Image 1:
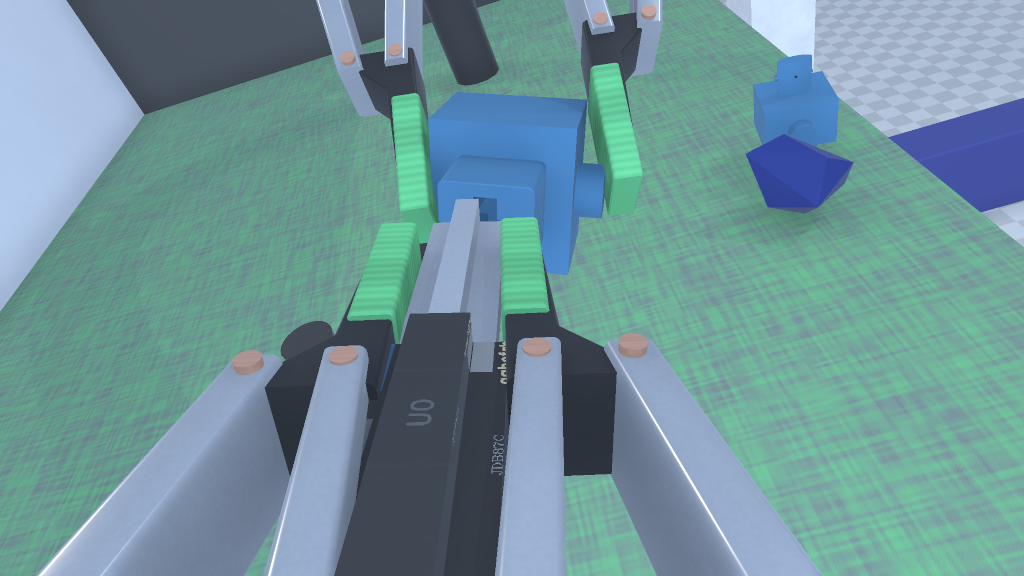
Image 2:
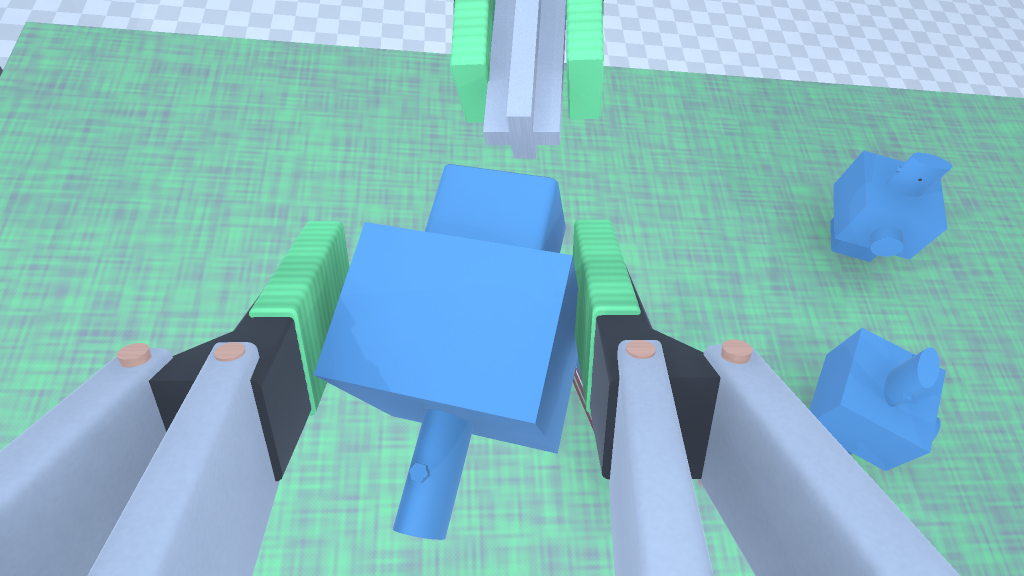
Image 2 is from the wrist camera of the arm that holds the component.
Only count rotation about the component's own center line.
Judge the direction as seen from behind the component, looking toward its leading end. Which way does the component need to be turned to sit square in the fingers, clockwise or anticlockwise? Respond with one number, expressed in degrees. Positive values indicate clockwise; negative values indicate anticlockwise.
9
